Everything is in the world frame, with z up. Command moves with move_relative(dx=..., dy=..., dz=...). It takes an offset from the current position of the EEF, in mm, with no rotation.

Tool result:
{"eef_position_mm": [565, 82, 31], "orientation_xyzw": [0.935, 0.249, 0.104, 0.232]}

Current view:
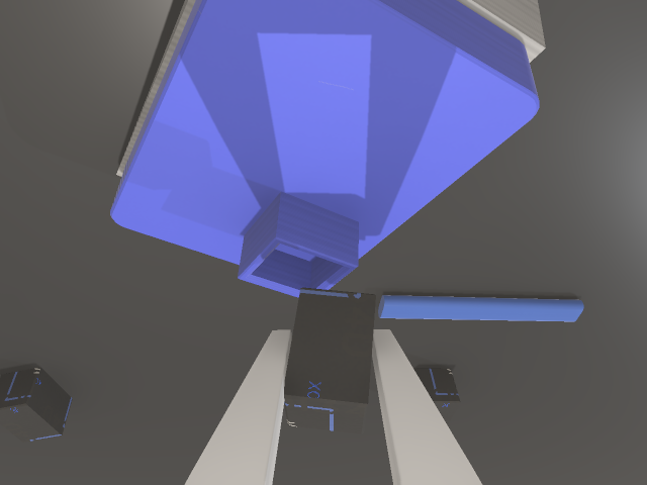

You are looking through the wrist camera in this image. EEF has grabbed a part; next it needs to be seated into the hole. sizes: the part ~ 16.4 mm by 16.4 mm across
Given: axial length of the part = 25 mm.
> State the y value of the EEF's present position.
82
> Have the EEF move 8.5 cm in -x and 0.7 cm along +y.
move_relative(dx=-85, dy=7, dz=0)
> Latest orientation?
[0.935, 0.249, 0.104, 0.232]
